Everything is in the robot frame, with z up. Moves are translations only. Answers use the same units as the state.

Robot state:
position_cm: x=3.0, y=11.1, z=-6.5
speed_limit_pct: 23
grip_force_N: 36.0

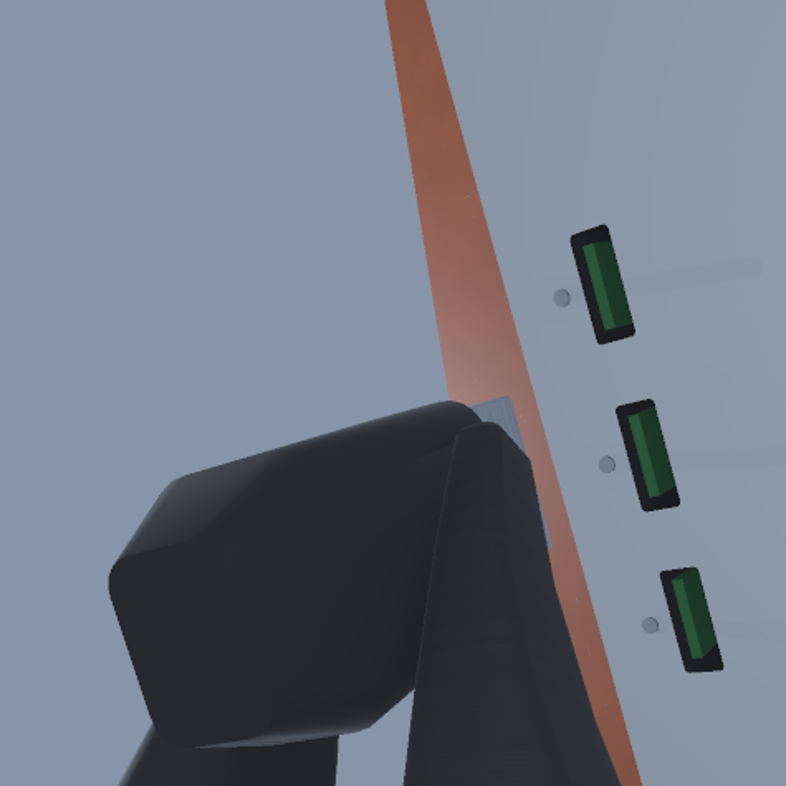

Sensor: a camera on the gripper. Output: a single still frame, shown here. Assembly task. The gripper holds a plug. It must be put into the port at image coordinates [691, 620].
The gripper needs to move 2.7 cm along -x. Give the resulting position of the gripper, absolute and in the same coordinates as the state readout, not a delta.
x=0.3, y=11.1, z=-6.5
